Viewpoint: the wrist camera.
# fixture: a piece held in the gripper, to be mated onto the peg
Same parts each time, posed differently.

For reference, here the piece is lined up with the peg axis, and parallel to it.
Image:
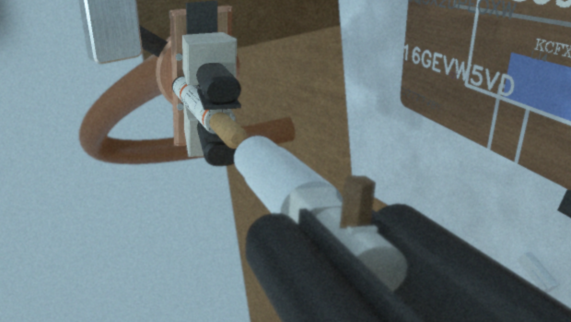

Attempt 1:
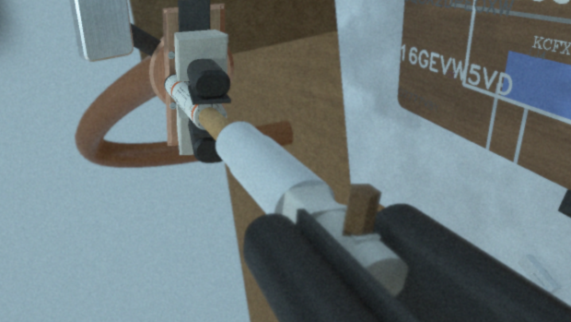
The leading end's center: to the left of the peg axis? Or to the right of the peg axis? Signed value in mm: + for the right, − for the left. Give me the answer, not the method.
-1
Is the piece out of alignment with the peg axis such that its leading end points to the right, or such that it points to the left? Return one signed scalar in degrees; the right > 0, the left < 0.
-7
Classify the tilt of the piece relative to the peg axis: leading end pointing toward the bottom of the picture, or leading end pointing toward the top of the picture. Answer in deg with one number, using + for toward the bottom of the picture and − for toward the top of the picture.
-7

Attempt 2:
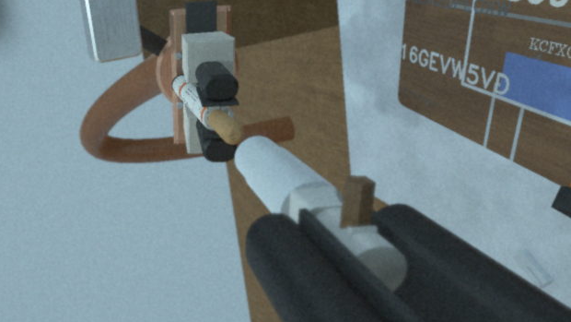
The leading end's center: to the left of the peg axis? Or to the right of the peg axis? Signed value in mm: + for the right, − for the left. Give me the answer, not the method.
0
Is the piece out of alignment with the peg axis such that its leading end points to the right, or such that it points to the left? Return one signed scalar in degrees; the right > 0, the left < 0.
0
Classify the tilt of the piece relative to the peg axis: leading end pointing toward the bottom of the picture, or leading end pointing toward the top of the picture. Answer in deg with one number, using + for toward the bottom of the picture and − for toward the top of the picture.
0
